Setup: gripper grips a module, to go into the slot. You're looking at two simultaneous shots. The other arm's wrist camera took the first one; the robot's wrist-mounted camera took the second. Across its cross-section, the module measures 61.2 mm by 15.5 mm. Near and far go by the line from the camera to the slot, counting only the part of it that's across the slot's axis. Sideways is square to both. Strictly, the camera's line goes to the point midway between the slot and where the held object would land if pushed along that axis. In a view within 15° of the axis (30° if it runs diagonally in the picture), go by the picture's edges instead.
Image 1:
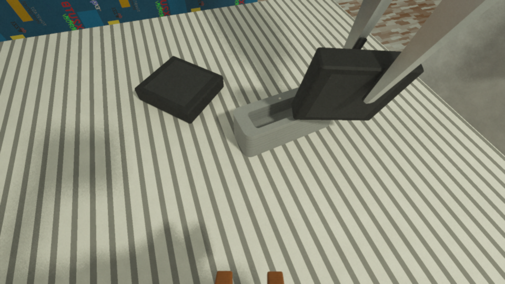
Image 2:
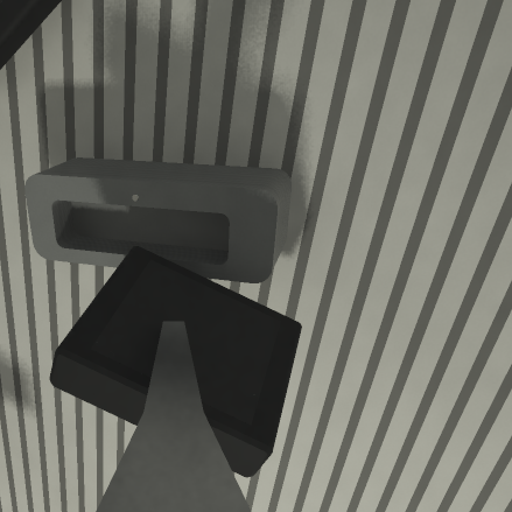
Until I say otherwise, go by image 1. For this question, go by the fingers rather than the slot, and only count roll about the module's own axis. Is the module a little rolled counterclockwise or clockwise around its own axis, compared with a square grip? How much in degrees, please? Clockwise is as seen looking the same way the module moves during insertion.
Clockwise, 22°
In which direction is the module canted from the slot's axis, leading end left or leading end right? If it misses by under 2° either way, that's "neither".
Left
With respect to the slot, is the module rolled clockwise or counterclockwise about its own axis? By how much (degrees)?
Clockwise, 22°
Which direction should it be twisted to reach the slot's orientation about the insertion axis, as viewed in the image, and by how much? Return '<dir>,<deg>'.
counterclockwise,22
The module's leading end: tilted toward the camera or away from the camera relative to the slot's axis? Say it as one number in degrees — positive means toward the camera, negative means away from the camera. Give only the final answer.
-7
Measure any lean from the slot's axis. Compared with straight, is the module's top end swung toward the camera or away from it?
The top end is swung toward the camera.
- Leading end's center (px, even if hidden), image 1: (330, 112)
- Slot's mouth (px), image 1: (286, 108)
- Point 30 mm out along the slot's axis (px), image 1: (293, 78)
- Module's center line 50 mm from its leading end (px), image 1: (365, 66)
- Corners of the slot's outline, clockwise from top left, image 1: (246, 113), (313, 89), (325, 103), (256, 129)
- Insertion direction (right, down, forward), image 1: [-0.03, 0.55, 0.83]
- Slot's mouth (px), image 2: (137, 231)
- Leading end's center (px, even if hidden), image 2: (211, 299)
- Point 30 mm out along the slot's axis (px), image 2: (98, 262)
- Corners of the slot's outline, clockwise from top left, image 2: (50, 199), (230, 214), (227, 265), (57, 247)
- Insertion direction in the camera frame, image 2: [0.32, -0.51, 0.80]
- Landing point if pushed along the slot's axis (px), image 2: (213, 295)
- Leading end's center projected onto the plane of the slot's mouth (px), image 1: (329, 114)
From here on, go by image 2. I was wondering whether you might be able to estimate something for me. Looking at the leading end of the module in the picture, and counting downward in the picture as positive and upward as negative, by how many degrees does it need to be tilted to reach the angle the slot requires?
+10°
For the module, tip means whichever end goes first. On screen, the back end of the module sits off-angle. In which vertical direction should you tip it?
Up
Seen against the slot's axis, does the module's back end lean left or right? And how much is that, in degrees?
0°
